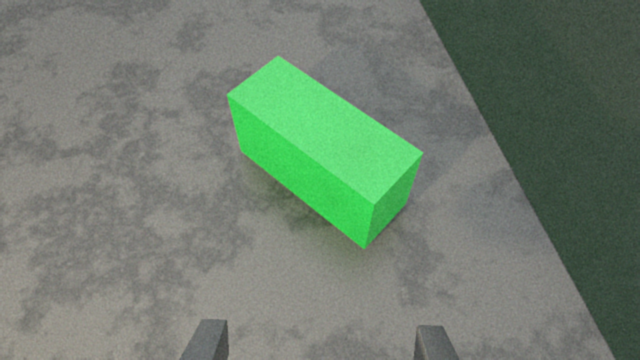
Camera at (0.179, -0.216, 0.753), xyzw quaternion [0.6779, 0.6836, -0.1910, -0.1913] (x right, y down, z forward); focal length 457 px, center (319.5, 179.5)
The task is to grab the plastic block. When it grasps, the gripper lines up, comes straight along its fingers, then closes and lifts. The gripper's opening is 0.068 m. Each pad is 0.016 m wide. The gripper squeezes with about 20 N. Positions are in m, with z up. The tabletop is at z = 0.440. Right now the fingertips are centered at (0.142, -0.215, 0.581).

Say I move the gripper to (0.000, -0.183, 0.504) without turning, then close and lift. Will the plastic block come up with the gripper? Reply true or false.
false
